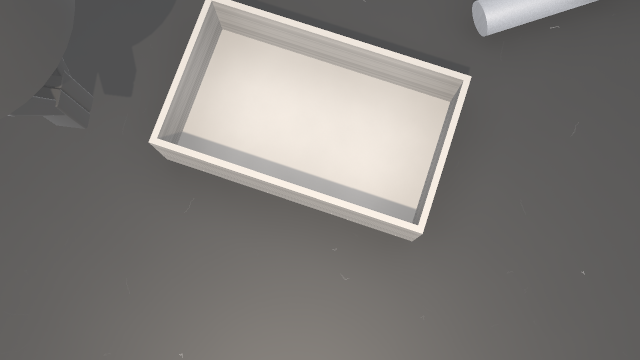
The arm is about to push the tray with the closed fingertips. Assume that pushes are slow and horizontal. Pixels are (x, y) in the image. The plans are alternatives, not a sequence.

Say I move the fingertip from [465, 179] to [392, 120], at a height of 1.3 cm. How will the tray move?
It slides, and turns counterclockwise by about 15° (seen from above).

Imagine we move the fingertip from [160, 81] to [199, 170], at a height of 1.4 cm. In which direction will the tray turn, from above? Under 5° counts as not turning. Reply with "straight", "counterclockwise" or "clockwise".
counterclockwise

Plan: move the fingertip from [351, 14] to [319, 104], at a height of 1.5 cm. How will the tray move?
It slides along with almost no turn.
